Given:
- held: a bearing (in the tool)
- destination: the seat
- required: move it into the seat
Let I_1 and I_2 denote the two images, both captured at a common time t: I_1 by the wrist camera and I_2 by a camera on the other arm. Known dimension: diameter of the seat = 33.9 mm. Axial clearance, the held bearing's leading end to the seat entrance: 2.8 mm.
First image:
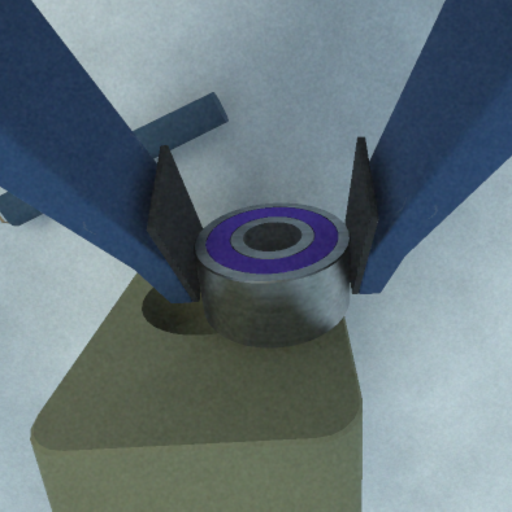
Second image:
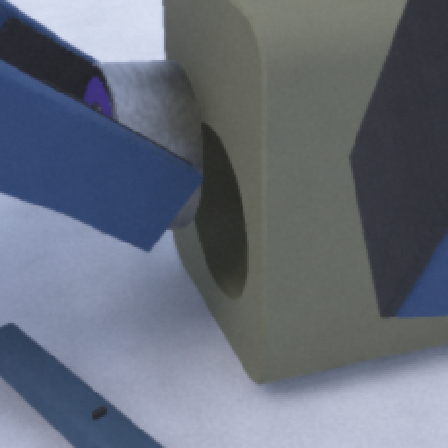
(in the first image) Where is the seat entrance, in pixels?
(213, 293)

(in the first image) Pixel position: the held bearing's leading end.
(277, 295)

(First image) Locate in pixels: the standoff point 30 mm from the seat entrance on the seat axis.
(199, 177)

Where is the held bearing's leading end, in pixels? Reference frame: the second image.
(174, 144)

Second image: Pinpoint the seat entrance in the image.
(215, 210)

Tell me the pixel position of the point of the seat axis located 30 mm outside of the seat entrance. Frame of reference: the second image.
(61, 238)

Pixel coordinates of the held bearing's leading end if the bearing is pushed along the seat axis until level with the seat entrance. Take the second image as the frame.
(188, 141)

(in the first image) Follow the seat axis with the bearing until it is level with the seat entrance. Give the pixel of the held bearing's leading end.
(277, 305)

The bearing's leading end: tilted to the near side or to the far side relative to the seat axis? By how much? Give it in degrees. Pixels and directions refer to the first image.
Far side, 7 degrees

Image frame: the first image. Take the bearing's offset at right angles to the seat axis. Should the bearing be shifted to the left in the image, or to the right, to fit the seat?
It should be shifted to the left.

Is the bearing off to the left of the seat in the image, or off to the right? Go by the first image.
It's off to the right.

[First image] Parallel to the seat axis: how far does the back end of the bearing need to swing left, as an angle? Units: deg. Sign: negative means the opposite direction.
-1

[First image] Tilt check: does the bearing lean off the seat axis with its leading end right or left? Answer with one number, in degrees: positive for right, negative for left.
1

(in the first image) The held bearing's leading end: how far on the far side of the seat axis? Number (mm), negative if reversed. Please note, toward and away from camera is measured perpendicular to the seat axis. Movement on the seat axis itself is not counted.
-9

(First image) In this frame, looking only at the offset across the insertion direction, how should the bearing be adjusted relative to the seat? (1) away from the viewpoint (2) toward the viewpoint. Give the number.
1
